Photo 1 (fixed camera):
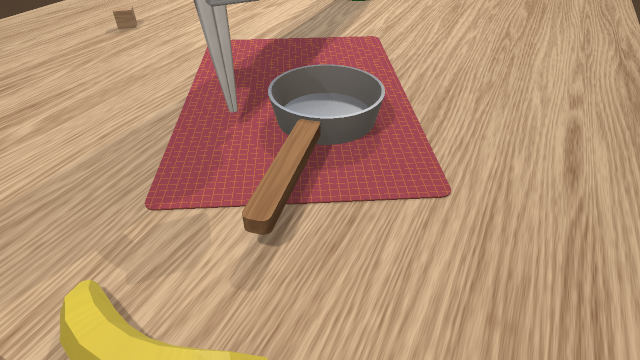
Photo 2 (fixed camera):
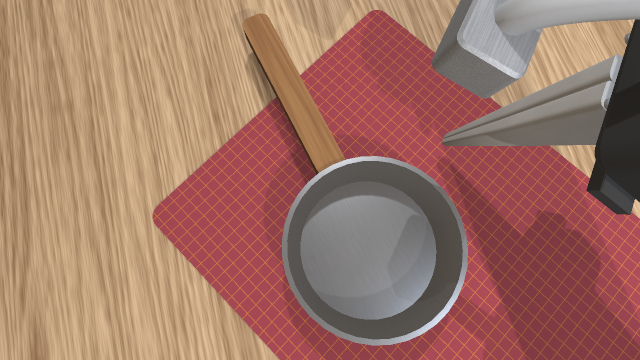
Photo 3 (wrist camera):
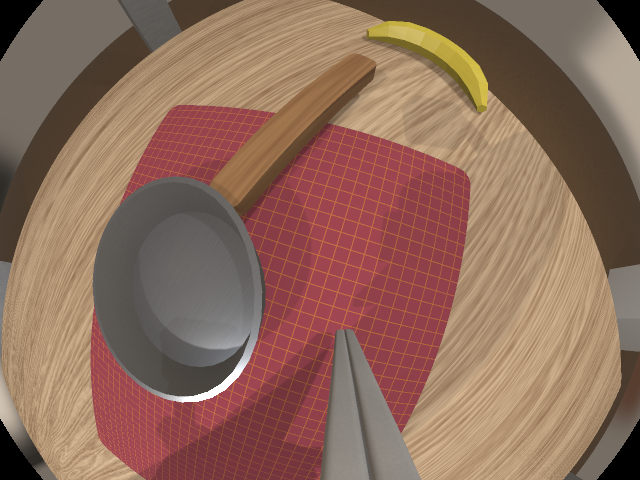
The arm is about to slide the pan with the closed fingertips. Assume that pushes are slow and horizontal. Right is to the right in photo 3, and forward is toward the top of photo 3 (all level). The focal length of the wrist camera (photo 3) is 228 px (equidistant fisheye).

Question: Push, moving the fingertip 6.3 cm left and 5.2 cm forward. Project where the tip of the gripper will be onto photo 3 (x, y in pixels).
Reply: (225, 229)

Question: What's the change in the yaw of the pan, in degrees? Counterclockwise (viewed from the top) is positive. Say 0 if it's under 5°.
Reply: 19
